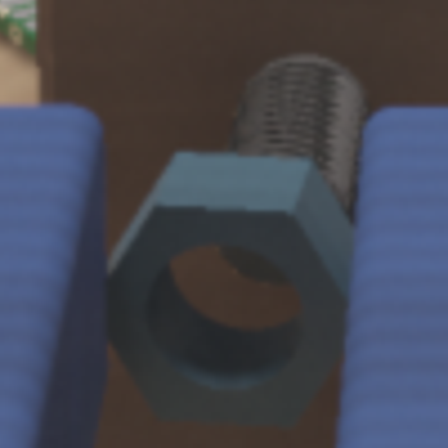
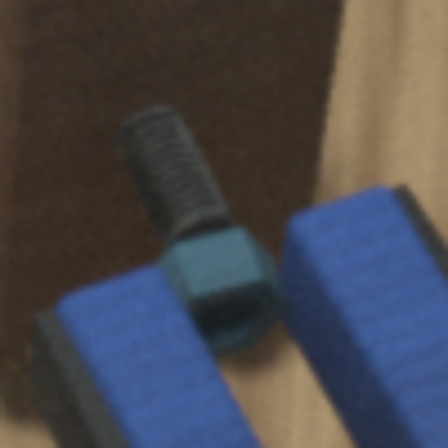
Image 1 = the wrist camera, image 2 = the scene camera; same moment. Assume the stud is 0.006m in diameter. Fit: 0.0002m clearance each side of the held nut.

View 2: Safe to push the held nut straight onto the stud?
Not yet. Tilt the held nut's rear end 3 degrees right, pivoting on its leading end. Move the held nut 1 mm right. Then guide it straight on.
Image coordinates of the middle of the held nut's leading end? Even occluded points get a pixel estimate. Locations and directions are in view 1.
(246, 259)
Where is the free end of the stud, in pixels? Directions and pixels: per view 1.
(278, 225)
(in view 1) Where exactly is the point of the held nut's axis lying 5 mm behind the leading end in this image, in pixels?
(225, 315)
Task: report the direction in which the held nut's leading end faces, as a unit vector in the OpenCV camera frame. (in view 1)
[0.07, -0.30, 0.95]
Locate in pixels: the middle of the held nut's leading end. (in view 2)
(201, 270)
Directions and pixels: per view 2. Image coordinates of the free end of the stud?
(201, 238)
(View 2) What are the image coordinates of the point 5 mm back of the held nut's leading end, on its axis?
(223, 322)
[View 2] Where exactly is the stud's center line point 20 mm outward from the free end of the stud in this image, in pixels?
(304, 444)
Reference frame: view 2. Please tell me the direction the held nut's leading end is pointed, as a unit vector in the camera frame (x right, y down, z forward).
[-0.30, -0.79, 0.53]
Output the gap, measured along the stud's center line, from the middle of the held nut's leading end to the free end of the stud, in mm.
3
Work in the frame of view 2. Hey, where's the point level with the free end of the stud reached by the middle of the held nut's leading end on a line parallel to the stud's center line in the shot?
(188, 243)
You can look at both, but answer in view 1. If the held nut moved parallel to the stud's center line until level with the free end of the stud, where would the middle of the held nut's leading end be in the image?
(253, 230)
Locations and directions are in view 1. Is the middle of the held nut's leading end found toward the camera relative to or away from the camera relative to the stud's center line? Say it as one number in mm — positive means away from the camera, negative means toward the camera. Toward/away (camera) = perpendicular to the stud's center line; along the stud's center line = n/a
0
